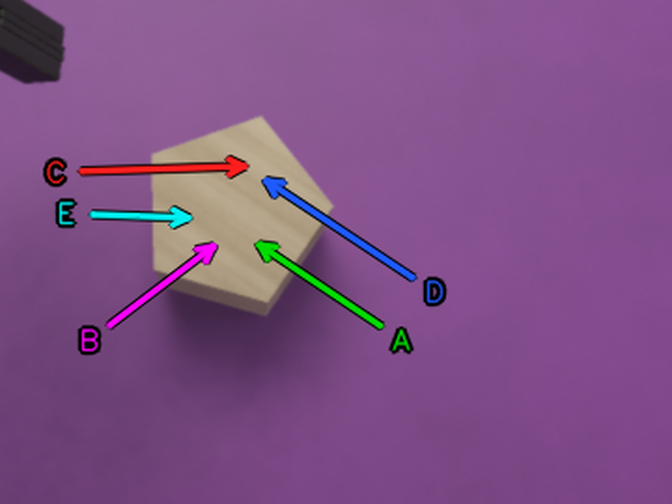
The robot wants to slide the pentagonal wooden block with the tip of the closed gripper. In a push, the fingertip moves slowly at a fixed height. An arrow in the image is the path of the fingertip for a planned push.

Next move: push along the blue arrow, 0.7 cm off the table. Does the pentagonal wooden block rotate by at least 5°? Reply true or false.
true

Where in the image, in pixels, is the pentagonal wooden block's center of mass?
[234, 221]

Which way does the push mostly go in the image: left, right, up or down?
left

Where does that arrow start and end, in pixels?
From [412, 277] to [266, 180]
